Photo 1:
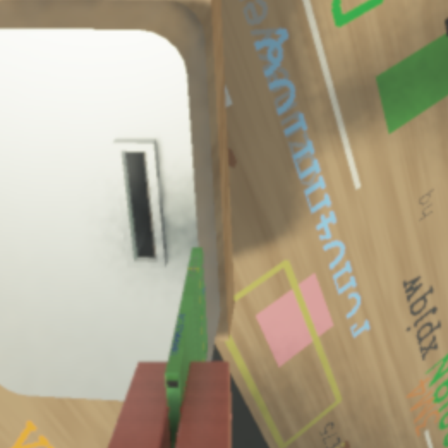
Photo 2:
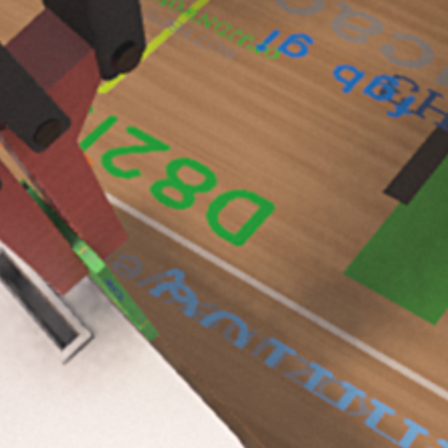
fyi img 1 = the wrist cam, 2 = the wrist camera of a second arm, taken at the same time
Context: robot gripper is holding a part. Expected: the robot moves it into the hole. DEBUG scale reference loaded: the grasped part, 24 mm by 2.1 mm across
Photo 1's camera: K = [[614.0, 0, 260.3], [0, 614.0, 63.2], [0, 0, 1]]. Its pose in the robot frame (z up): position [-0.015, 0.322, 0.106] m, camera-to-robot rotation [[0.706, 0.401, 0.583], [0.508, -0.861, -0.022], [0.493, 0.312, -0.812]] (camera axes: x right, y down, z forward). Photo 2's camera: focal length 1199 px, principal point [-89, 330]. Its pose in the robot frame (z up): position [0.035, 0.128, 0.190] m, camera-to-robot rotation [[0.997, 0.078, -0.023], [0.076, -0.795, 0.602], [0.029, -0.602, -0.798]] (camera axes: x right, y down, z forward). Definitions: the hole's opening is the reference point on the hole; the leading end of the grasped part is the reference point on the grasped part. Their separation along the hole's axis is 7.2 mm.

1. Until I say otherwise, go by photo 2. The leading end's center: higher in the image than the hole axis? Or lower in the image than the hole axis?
lower
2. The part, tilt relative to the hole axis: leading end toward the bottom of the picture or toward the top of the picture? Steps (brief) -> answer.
Leading end at [115, 296]
30 mm back along its center line: [62, 228]
If it were straight, that would be at [62, 244]
The difference has a component of 15.8 px toward the top of the picture
At about 5.53 px/mm, that's 15.8 / 5.53 = 2.9 mm
Its tail end leans asin(2.9 / 30) = 6° that way, so its leading end points toward the bottom of the picture
=> down
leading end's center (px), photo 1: [200, 297]
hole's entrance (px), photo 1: [139, 208]
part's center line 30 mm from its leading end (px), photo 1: [178, 426]
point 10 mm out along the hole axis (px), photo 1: [126, 239]
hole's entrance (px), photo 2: [30, 297]
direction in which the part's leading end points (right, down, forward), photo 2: [0.44, 0.36, 0.82]
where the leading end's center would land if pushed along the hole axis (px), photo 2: [126, 306]
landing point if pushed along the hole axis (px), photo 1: [206, 273]
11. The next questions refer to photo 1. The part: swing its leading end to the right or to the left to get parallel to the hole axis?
right
